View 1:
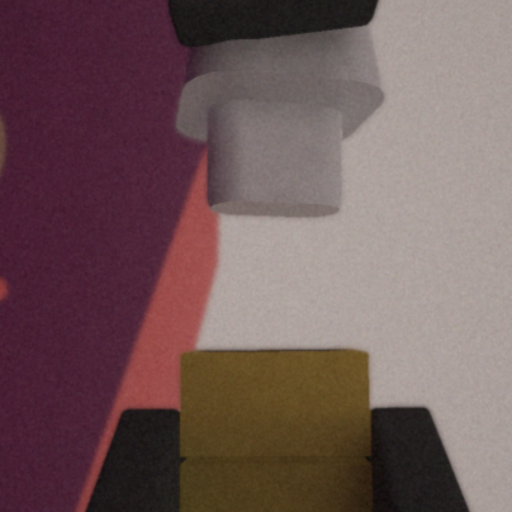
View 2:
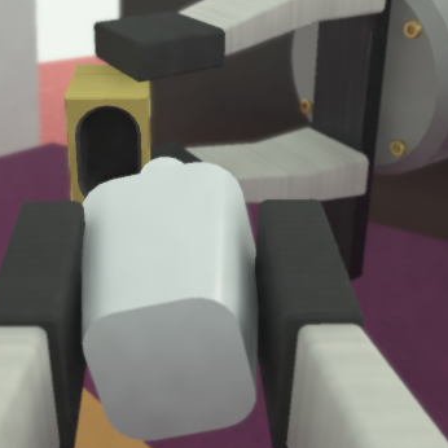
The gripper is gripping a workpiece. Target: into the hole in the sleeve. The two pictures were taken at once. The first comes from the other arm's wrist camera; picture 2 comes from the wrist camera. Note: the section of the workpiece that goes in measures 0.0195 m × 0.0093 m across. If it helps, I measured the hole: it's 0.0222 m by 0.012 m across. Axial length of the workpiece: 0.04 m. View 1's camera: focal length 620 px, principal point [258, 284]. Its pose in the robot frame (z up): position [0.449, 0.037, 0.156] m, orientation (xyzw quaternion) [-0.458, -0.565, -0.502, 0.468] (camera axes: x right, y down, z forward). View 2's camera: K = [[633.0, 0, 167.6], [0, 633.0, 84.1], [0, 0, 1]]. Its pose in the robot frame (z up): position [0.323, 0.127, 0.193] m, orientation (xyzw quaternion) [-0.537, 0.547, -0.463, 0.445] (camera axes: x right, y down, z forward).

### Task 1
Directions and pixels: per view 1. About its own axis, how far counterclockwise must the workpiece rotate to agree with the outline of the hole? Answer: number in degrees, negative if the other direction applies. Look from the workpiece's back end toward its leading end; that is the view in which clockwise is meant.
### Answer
-13.2
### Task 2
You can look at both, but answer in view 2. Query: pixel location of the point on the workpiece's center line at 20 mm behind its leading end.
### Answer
[171, 269]
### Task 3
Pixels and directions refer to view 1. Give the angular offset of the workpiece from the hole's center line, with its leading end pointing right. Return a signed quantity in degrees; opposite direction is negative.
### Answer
0.0
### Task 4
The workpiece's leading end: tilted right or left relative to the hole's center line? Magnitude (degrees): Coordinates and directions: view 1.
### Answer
0.0°
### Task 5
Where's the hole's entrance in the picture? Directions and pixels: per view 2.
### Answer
[109, 158]
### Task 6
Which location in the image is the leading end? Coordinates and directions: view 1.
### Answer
[275, 210]
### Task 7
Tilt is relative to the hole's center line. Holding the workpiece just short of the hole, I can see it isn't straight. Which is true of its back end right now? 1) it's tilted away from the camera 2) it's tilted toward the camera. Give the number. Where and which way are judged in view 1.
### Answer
1
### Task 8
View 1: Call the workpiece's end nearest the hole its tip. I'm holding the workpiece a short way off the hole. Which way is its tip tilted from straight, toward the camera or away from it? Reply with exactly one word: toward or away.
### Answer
toward
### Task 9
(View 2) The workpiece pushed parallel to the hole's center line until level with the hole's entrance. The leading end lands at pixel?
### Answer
[169, 155]
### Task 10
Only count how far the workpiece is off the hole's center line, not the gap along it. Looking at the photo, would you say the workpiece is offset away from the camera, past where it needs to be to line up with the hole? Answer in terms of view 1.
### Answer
No
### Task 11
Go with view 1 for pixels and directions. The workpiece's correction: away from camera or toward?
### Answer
Away from the camera.
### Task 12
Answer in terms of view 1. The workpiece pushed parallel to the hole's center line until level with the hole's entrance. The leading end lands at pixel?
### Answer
[277, 352]
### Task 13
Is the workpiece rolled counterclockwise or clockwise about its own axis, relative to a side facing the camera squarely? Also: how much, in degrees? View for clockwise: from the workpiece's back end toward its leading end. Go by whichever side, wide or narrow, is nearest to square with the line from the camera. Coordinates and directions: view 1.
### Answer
13.5° counterclockwise
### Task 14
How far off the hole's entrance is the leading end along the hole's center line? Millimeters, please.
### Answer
19.9 mm
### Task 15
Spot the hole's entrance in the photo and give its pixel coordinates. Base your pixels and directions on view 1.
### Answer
[274, 350]
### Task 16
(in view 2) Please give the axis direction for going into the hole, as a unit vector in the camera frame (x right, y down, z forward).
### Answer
[-0.02, -0.33, 0.95]
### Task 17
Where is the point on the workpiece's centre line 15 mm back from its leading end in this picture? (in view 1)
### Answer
[274, 107]
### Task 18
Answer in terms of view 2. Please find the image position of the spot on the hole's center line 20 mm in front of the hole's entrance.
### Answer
[102, 207]
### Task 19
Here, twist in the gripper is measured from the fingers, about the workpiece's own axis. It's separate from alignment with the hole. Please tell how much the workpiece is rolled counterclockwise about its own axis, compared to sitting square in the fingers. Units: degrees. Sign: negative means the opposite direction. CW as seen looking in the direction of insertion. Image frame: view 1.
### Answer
13.2
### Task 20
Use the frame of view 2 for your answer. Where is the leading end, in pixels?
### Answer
[172, 203]
